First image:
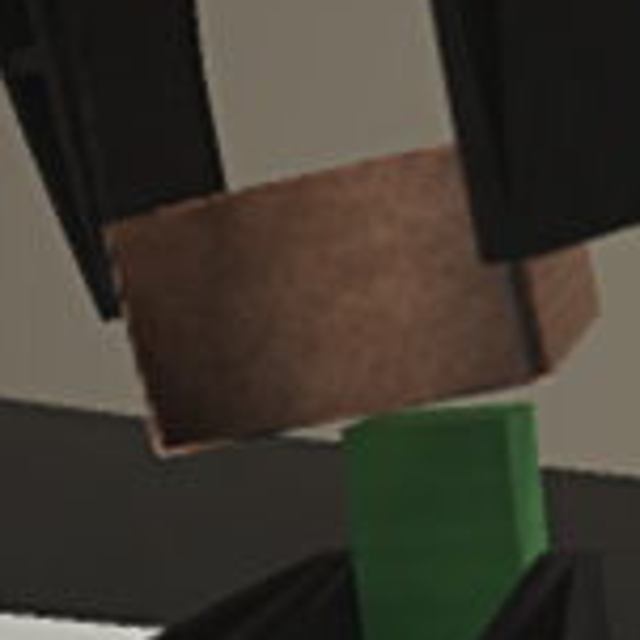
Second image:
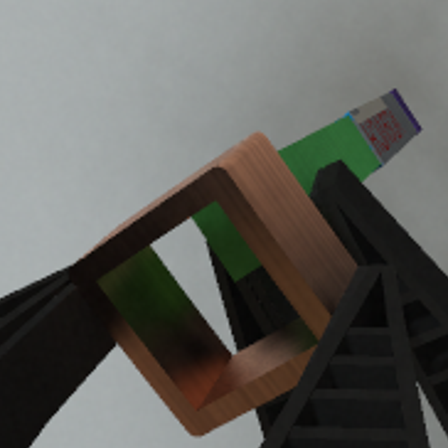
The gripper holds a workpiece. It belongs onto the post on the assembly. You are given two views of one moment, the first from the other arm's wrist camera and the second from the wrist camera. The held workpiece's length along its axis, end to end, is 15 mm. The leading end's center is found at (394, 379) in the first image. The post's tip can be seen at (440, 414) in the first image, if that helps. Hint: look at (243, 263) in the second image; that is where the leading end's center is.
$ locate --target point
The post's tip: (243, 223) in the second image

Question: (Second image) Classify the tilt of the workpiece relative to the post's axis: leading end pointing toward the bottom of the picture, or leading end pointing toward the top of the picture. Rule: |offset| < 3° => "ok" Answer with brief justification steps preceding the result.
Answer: Leading end at (243, 263)
10 mm back along its center line: (217, 295)
If it were straight, that would be at (219, 283)
The difference has a component of 12.3 px toward the bottom of the picture
At about 7.93 px/mm, that's 12.3 / 7.93 = 1.6 mm
Its rear end leans asin(1.6 / 10) = 9° that way, so its leading end points toward the top of the picture
Answer: up
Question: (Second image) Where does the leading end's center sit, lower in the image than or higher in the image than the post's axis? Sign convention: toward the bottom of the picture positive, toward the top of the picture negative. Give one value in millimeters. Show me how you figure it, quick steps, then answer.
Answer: Leading end at (243, 263), post at (243, 223)
Gap along the axis ≈ 3.0 mm
Pushed straight on, it lands at (249, 257)
Its miss has a component of 33.9 px toward the bottom of the picture
Scale that way ≈ 7.31 px/mm
Offset = 33.9 / 7.31 = 4.6 mm
Answer: 4.6
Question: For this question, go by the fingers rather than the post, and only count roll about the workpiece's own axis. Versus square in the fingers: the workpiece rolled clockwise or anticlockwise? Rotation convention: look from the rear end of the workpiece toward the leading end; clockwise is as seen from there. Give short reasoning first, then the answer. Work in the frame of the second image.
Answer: Across its leading end, its midline runs from (183, 179) to (302, 342)
Square in the fingers, that would run from (229, 165) to (258, 353)
So it's rolled about 30° anticlockwise
Answer: anticlockwise
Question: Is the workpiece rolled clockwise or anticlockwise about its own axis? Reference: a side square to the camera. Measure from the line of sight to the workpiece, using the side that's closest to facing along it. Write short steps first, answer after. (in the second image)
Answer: Across its leading end, its midline runs from (183, 179) to (302, 342)
Square to the camera, that would run from (165, 197) to (322, 326)
So it's rolled about 17° clockwise
Answer: clockwise
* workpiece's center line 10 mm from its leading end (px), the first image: (363, 236)
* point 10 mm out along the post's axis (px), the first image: (428, 273)
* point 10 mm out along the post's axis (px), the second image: (220, 240)
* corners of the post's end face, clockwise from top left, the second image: (186, 210), (253, 163), (303, 237), (235, 282)
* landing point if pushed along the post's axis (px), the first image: (398, 423)
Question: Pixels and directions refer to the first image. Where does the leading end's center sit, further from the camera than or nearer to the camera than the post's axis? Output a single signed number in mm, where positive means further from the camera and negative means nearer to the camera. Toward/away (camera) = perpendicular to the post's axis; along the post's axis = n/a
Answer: -3.6
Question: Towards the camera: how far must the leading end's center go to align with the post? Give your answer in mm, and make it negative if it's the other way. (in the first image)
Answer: -3.6
